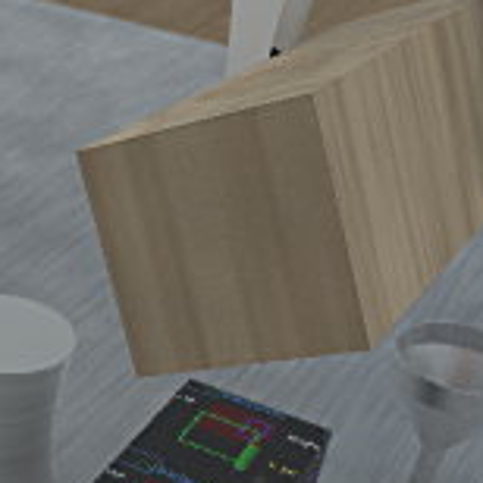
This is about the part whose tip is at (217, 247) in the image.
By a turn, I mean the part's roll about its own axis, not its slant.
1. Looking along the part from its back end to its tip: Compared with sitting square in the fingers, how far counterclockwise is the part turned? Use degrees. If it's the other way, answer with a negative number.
-25
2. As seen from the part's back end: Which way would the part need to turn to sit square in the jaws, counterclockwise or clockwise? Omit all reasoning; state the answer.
counterclockwise
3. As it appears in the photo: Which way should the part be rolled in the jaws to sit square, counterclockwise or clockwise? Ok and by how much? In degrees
25° clockwise
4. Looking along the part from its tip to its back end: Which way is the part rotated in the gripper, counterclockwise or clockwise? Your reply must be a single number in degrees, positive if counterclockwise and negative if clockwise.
25
